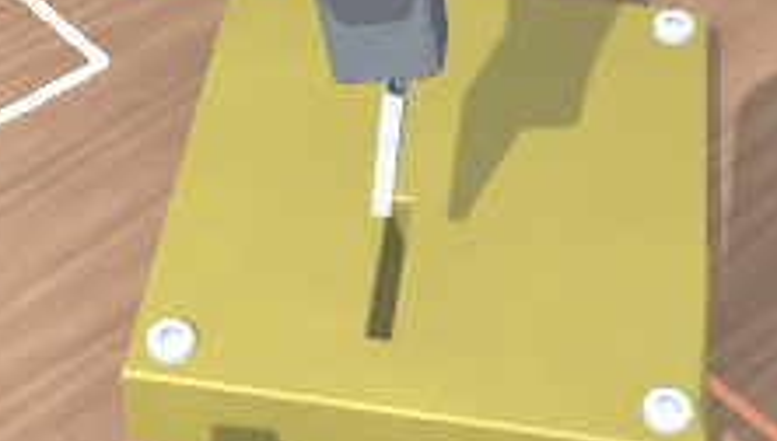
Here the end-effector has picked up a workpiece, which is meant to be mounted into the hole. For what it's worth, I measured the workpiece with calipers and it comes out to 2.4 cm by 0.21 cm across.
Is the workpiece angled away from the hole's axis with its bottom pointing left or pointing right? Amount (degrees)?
0.0°
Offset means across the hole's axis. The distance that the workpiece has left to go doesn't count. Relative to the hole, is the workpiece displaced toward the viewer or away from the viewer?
Toward the viewer
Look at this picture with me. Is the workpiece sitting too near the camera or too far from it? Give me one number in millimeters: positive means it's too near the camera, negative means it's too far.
+4 mm
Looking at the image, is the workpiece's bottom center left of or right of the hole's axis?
left
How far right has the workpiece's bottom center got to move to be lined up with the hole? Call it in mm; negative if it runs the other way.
1
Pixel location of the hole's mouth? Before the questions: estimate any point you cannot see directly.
(390, 265)
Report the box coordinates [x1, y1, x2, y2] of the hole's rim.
[367, 196, 412, 338]
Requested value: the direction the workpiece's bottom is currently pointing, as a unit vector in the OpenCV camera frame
[-0.03, 0.55, 0.83]
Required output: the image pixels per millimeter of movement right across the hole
7.4
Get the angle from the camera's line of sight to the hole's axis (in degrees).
41.8°
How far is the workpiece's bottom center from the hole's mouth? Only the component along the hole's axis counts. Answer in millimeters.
26 mm
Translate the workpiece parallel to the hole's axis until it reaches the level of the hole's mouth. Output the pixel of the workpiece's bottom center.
(377, 286)
